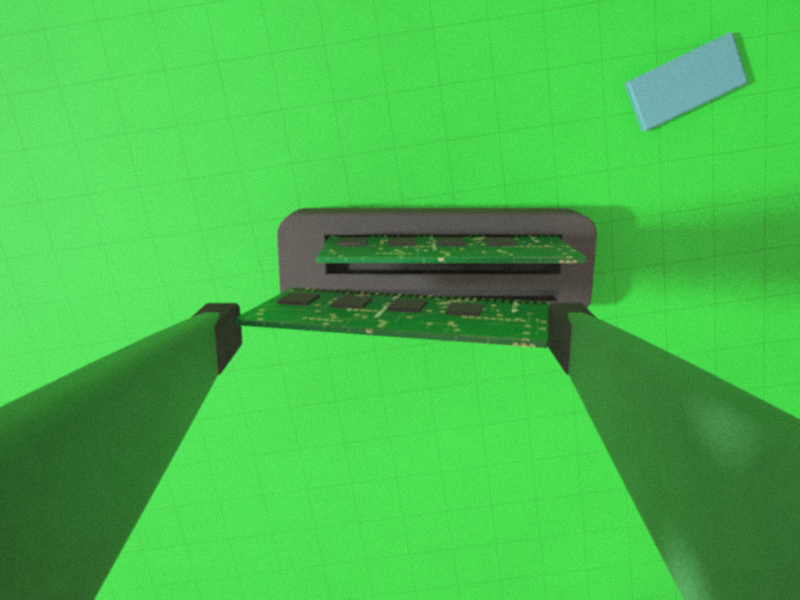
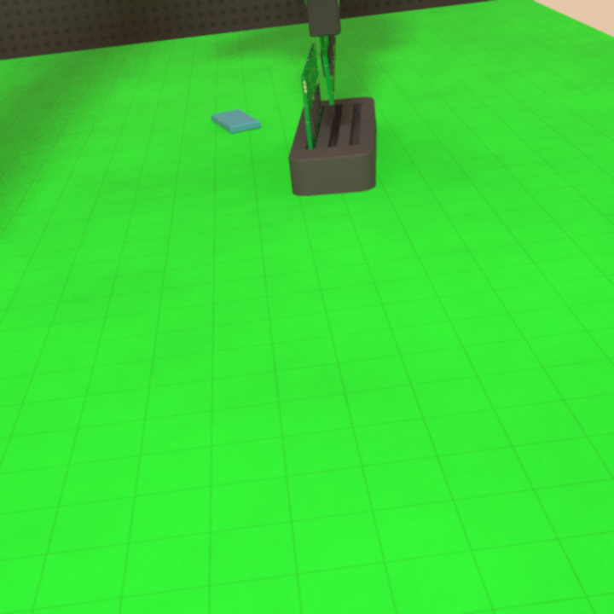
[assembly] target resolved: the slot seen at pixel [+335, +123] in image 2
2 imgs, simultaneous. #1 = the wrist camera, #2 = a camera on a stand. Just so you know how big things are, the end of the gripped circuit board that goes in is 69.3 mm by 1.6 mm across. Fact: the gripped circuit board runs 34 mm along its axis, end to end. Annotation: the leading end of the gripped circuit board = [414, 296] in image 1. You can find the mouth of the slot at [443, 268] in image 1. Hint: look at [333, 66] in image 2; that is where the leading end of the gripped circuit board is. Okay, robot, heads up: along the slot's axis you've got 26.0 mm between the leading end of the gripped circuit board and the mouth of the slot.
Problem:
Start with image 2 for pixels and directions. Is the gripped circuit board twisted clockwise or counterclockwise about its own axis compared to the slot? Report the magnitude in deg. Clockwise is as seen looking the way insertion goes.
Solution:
0 deg
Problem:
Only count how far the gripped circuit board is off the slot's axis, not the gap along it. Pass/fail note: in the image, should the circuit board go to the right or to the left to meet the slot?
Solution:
To the left
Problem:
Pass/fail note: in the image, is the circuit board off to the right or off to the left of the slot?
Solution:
Off to the right
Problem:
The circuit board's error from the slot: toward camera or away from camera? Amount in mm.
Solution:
Toward camera, 10 mm.
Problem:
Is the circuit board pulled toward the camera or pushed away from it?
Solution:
pulled
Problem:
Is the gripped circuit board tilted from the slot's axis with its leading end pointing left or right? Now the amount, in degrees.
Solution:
3 deg right
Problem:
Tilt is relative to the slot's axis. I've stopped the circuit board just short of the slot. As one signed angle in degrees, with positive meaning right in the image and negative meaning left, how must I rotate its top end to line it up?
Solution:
3°
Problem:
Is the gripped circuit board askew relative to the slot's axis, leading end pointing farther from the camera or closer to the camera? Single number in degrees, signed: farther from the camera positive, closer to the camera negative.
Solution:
13
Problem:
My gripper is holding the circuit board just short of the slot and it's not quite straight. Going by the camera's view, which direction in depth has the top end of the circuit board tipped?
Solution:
Toward the camera
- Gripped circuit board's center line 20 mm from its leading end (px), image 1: [396, 316]
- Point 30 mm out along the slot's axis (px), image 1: [451, 294]
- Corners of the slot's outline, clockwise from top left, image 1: [325, 262], [560, 262], [560, 274], [326, 274]
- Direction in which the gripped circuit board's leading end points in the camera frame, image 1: [0.23, -0.23, 0.95]
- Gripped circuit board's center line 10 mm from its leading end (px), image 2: [329, 43]
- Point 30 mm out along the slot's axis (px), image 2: [328, 52]
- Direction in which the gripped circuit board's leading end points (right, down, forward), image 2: [0.15, 0.79, 0.60]
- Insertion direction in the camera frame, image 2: [0.11, 0.91, 0.40]
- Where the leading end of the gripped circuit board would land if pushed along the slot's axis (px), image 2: [339, 129]
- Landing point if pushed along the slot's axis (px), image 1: [412, 274]
